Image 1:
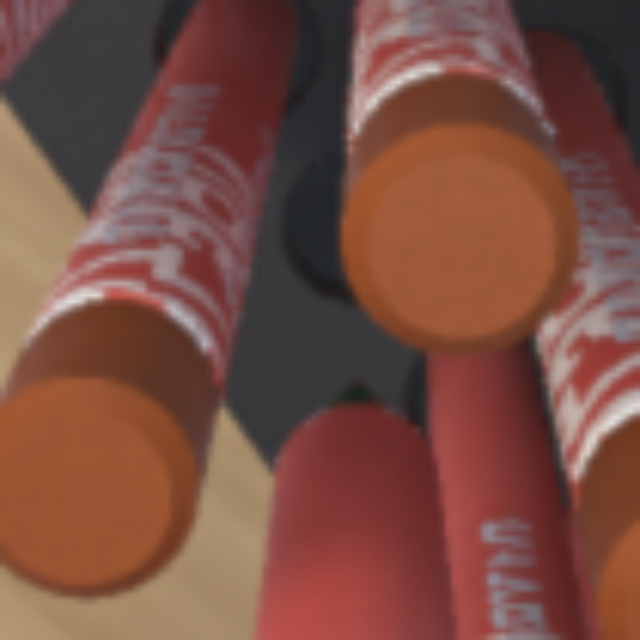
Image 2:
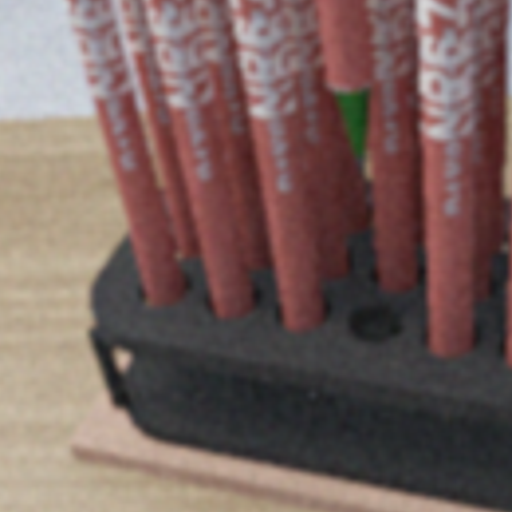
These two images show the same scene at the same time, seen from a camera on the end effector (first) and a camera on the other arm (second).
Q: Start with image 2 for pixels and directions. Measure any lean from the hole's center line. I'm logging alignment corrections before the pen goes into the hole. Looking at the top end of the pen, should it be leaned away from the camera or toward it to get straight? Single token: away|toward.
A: toward
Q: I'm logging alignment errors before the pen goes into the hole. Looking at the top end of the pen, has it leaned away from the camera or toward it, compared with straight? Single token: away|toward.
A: away
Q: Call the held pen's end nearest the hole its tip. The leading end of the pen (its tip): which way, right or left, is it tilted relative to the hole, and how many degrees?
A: Right, 2°
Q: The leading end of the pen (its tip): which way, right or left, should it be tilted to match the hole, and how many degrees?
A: Left, 2°
